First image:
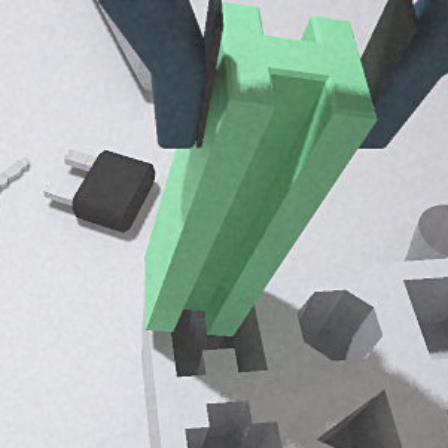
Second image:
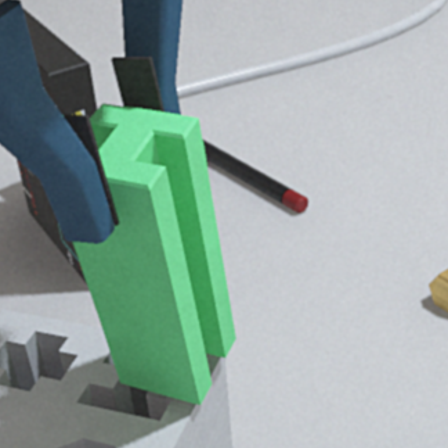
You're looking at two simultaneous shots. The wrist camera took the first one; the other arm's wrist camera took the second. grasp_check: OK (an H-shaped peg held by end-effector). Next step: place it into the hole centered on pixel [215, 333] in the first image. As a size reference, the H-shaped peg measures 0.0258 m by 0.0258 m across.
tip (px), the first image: [187, 296]
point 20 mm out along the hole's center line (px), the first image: [225, 297]
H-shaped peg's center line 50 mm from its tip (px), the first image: [241, 175]
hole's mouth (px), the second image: [135, 381]
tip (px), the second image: [179, 362]
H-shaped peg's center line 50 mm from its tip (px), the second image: [147, 235]
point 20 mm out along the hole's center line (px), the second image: [126, 328]
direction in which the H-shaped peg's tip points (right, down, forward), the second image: [0.14, 0.63, 0.76]
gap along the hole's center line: 4 mm
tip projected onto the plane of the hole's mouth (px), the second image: [180, 371]
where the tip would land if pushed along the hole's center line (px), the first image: [186, 303]
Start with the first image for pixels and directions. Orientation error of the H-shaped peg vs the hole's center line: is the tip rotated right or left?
left
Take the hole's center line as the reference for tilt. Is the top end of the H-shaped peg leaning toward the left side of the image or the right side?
Right side
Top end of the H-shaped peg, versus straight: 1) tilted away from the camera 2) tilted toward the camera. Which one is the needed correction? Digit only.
2
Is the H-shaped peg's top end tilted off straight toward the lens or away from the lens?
Away from the lens, 3 degrees.
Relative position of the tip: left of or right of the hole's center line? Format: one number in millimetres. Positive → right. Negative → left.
-11
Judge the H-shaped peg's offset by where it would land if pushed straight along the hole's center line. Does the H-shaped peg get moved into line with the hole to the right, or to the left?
right
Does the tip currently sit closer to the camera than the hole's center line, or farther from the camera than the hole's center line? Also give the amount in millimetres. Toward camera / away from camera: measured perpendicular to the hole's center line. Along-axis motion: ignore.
farther, 8 mm
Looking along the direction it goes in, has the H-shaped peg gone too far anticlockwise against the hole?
No
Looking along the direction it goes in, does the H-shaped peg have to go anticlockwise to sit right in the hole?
Yes
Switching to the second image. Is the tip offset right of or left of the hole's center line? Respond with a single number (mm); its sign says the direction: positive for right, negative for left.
13
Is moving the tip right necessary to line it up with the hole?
no
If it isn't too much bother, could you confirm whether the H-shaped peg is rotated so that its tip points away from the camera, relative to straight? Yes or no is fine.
Yes
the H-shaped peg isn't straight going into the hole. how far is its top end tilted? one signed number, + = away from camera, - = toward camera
-8°
